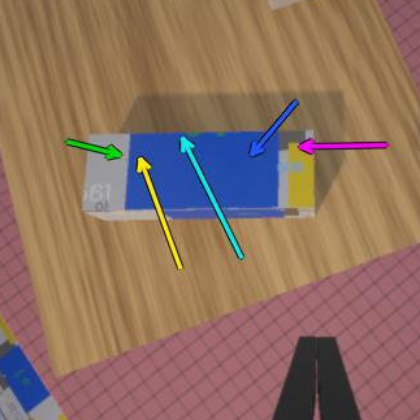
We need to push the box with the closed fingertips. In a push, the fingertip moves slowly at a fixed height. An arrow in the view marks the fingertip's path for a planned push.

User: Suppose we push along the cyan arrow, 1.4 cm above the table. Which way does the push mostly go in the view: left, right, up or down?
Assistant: up

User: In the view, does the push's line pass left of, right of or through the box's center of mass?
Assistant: Through it

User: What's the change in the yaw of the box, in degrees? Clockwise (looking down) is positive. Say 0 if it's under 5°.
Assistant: 0
